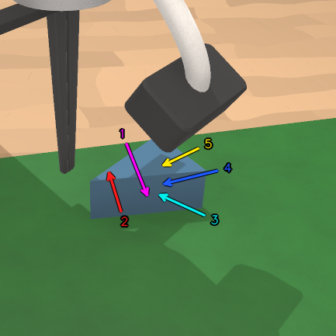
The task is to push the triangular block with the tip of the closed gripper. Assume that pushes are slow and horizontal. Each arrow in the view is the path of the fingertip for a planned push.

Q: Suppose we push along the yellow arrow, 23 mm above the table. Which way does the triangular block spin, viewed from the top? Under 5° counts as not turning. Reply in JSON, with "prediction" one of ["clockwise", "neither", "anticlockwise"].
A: {"prediction": "neither"}
